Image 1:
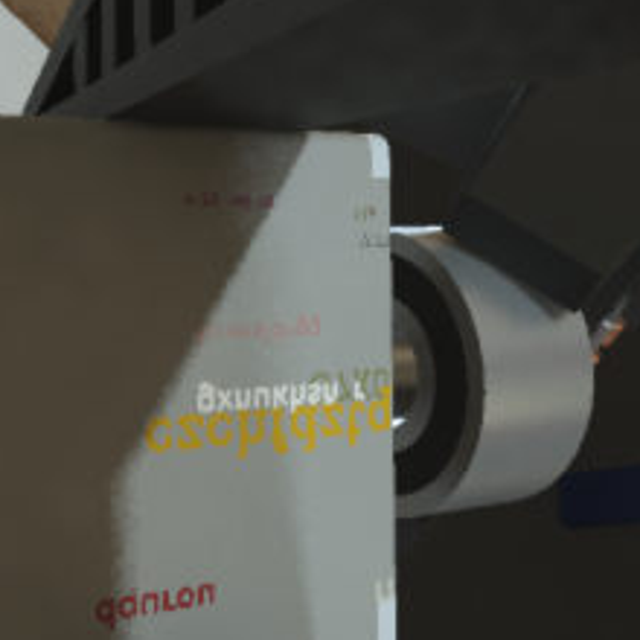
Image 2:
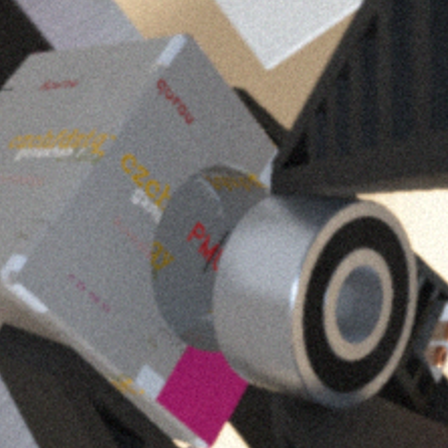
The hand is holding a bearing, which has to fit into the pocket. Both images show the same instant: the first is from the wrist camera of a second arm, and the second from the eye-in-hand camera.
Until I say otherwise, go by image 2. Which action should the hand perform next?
Swing the bearing's tail end 3 degrees toward the top of the picture, pivoting on its leading end. Move the bearing 3.9 mm toward the top of the picture. Then push it straight in.

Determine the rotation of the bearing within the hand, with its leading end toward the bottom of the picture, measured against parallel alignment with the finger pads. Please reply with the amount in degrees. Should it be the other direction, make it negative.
-6
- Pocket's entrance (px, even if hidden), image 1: (264, 408)
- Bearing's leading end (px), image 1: (380, 372)
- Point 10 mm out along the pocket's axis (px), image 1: (337, 402)
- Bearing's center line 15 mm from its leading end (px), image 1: (483, 362)
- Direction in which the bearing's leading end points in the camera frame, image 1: [-0.89, 0.04, -0.45]
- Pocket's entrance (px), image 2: (224, 258)
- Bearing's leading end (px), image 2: (283, 289)
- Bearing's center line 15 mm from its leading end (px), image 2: (358, 304)
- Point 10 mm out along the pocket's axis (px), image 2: (266, 263)
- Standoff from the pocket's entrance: 14.1 mm
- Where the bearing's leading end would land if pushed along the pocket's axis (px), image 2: (222, 280)
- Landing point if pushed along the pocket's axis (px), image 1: (276, 379)

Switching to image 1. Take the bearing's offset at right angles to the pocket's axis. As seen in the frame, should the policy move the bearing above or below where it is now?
Below

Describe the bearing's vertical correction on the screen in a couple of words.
Move it down
